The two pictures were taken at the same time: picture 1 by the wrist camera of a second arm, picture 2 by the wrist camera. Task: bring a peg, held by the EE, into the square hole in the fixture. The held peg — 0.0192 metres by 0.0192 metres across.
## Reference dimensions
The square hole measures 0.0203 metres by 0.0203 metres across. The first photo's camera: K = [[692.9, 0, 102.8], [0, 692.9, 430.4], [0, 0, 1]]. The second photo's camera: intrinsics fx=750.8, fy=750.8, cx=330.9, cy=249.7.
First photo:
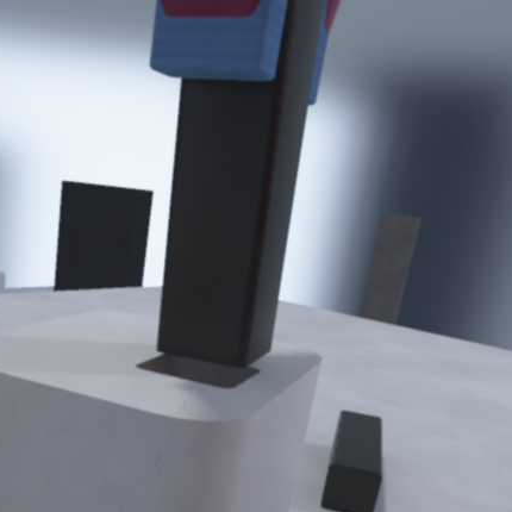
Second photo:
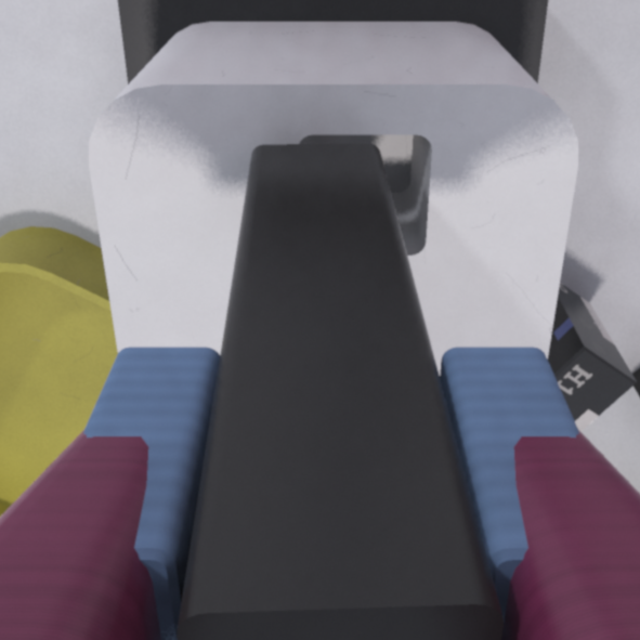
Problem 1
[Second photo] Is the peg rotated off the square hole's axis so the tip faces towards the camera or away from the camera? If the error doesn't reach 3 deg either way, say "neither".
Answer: neither
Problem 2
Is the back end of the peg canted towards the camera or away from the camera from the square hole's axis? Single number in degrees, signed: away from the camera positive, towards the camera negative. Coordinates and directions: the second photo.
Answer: +1
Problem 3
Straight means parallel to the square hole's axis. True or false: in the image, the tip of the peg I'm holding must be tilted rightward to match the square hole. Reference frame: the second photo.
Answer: True
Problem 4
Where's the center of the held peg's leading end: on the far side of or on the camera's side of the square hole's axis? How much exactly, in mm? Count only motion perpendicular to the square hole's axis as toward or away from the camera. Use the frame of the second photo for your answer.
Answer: 0 mm
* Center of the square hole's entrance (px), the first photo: (199, 368)
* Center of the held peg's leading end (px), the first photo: (214, 350)
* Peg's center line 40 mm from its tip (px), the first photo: (240, 141)
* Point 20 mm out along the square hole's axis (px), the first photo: (214, 266)
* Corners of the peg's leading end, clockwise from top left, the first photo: (153, 351), (189, 334), (273, 349), (244, 369)
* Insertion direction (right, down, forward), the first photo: [-0.10, 0.93, 0.34]
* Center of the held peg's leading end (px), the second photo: (316, 203)
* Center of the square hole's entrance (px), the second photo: (363, 197)
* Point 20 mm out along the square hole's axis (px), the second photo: (369, 257)
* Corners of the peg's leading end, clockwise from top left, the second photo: (250, 144), (381, 143), (377, 257), (256, 259)
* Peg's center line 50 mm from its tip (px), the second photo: (327, 427)
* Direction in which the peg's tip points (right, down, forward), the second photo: [-0.04, -0.47, 0.88]
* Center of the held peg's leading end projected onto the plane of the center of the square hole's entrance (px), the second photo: (316, 196)
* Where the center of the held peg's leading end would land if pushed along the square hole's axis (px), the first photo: (212, 362)
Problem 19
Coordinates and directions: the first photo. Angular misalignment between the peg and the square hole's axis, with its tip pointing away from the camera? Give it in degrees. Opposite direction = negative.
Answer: +2
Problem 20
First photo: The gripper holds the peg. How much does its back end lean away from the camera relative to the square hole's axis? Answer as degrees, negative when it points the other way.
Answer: -2
